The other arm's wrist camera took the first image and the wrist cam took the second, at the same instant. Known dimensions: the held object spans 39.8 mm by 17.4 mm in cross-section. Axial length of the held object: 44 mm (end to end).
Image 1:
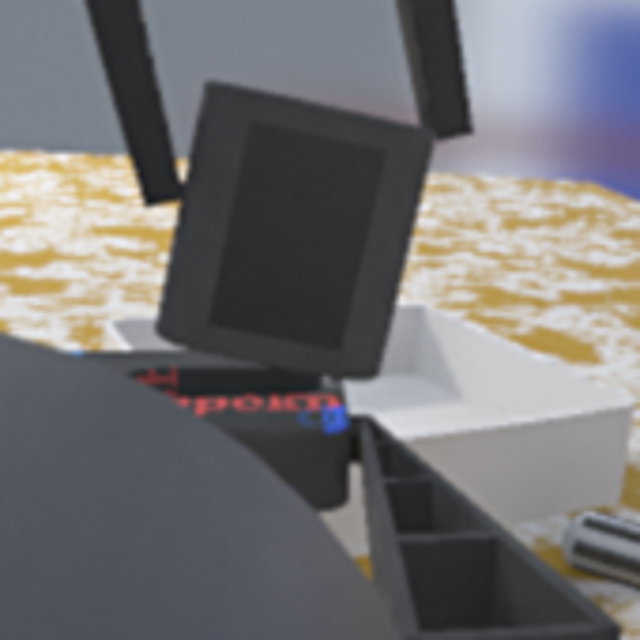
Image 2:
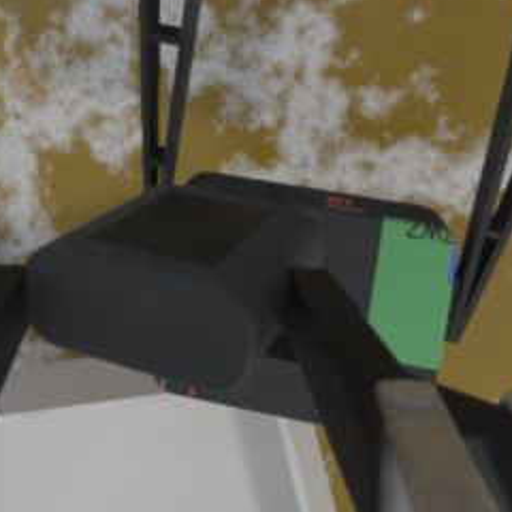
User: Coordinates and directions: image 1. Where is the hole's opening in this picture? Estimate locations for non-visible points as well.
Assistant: (219, 382)

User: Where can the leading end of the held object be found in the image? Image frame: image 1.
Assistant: (266, 352)

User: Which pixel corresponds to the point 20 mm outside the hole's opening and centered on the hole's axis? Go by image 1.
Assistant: (216, 283)

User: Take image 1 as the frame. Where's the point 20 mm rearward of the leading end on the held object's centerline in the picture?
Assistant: (291, 241)

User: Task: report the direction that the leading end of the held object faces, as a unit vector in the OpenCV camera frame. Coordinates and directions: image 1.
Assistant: [-0.22, 0.97, 0.14]

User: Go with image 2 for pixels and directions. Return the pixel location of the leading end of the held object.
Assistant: (228, 235)

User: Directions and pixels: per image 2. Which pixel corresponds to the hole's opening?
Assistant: (266, 316)

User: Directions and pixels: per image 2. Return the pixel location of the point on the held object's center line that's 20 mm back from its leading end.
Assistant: (190, 266)

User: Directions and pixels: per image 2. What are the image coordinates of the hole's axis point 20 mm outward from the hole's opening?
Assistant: (259, 357)

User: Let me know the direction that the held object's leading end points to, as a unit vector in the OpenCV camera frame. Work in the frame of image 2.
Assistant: [0.39, -0.09, 0.92]

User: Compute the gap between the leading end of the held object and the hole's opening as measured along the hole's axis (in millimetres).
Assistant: 12.3

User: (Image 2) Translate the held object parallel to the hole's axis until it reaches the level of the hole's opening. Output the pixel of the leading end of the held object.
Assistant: (234, 218)

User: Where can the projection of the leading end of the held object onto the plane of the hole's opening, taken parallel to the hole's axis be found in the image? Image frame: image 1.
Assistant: (267, 419)

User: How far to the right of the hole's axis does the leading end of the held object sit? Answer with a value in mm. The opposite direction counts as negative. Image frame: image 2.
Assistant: -12.2

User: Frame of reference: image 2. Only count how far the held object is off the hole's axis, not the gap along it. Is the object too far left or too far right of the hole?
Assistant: left

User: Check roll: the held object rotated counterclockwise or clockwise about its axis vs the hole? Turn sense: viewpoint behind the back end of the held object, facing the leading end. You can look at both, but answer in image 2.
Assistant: Counterclockwise

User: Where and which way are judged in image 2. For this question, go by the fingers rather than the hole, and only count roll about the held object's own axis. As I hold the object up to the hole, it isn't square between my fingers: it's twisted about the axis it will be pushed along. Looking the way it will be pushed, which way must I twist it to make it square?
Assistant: Counterclockwise

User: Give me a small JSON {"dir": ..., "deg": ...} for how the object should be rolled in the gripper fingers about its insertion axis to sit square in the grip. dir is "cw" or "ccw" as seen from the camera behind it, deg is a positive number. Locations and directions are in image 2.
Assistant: {"dir": "ccw", "deg": 3}

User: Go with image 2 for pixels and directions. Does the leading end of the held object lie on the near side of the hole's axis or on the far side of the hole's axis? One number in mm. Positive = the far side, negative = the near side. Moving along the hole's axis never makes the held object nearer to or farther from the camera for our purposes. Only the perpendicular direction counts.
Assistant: -19.4

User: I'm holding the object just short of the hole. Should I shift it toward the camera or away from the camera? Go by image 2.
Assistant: I should shift it away from the camera.

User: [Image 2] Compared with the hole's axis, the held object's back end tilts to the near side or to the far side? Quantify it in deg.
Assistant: 3° to the far side

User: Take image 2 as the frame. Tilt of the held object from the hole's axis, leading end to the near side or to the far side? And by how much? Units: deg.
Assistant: 3° to the near side
